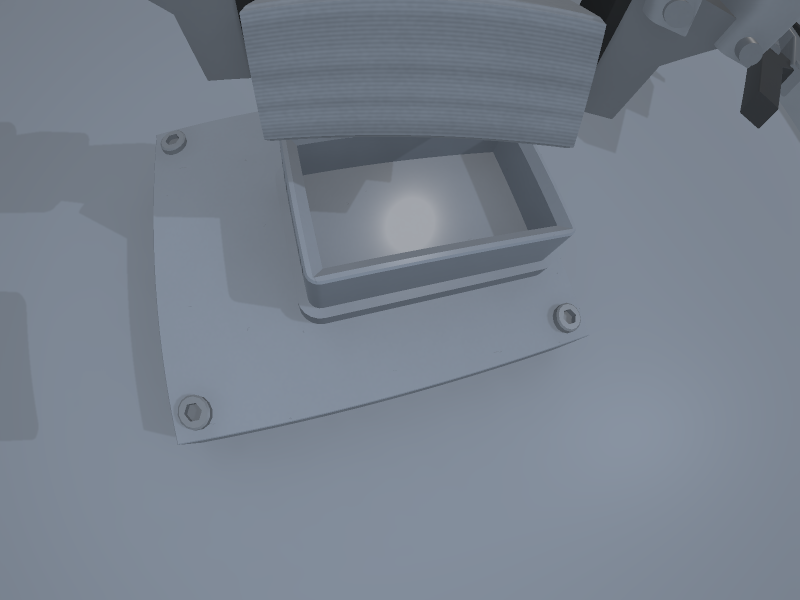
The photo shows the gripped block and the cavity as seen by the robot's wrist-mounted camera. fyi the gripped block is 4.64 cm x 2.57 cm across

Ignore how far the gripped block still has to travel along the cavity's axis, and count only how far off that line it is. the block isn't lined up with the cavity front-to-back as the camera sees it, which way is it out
back, away from the camera
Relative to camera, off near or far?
Far
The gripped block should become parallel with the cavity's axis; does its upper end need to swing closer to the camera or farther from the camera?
closer
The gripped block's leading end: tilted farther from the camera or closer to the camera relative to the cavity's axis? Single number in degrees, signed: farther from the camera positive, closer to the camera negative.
-16
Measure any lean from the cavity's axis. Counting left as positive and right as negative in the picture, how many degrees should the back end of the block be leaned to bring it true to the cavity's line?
-14°
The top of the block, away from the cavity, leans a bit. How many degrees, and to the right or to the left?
14° to the left
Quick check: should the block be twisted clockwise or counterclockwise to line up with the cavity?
counterclockwise
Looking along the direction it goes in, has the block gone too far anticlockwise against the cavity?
No
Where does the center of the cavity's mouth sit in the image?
(433, 176)
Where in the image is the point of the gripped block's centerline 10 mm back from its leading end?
(421, 49)
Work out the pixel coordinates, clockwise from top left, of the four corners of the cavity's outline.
(296, 139), (511, 119), (562, 221), (322, 263)
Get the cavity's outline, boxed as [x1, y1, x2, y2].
[296, 119, 562, 263]
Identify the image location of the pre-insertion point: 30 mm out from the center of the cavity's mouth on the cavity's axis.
(487, 51)
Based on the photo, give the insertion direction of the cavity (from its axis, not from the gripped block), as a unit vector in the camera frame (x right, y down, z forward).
[-0.17, 0.31, 0.94]
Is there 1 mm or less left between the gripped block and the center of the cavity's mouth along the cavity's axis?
no
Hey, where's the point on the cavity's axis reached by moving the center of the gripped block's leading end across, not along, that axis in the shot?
(451, 133)
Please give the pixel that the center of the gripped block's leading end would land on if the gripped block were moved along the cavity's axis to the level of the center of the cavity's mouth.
(406, 148)
